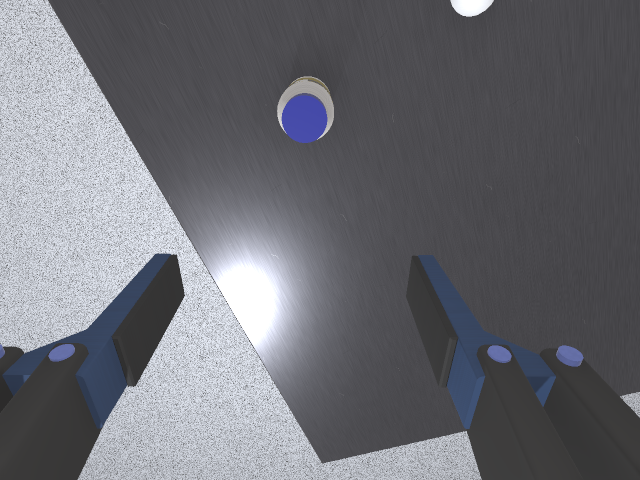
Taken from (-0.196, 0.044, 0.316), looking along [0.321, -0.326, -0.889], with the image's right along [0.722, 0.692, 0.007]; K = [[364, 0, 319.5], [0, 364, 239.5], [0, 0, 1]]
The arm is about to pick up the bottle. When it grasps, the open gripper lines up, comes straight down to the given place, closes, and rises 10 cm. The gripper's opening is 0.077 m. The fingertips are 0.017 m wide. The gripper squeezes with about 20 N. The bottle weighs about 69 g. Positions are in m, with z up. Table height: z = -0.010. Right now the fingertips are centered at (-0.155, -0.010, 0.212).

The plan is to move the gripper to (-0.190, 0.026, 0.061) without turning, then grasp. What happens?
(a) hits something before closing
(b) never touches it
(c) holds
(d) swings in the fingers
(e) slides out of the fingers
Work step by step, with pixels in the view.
Open fingertips: (245, 81) and (365, 82)
Their height above the table: 0.071 m
Way in: clear.
The fingers overlap it by 0.024 m from their tips.
They meet a corner or a slope.
That's too steep for friction to hold.
Answer: e

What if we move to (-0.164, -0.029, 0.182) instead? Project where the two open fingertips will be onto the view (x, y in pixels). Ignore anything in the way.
(162, 250) and (344, 251)

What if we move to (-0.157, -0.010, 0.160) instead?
(215, 211) and (380, 212)

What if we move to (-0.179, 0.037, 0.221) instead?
(194, 124) and (497, 127)

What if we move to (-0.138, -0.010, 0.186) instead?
(236, 265) and (421, 266)

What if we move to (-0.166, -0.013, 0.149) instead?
(202, 195) and (360, 196)

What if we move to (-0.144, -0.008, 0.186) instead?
(227, 252) and (415, 253)

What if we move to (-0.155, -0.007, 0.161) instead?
(221, 211) and (388, 212)

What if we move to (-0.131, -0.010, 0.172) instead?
(255, 258) and (423, 259)
